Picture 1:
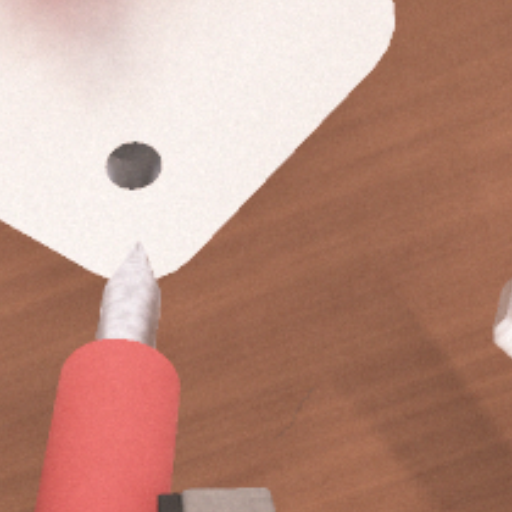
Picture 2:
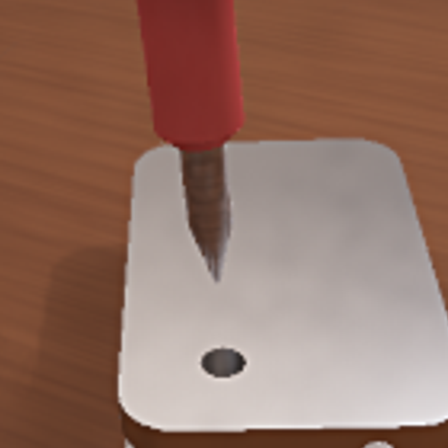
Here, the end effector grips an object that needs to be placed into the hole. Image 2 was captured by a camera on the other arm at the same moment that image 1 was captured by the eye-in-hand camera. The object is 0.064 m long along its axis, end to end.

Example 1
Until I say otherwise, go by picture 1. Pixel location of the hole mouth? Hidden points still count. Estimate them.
[133, 166]

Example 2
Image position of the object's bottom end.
[139, 245]

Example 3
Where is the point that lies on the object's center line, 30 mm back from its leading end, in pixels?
[110, 450]

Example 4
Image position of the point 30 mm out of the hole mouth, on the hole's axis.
[155, 344]

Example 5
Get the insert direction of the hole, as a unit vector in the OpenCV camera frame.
[-0.02, -0.60, 0.80]

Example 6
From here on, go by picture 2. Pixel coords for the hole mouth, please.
[223, 362]

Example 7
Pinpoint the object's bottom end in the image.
[217, 281]

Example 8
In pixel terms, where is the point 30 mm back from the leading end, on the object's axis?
[191, 56]

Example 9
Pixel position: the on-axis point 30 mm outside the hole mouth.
[220, 173]

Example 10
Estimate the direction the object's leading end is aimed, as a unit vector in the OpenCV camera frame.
[0.12, 0.86, 0.49]

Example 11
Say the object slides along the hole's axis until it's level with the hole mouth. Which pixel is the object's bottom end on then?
[218, 362]

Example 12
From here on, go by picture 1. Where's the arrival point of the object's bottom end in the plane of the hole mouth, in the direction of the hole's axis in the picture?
[130, 169]

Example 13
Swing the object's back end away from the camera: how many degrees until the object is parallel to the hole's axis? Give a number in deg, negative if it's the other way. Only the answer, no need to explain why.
1

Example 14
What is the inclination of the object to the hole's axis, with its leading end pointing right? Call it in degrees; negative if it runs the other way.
9

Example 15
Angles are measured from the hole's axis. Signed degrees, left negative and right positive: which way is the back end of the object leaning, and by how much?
-9°
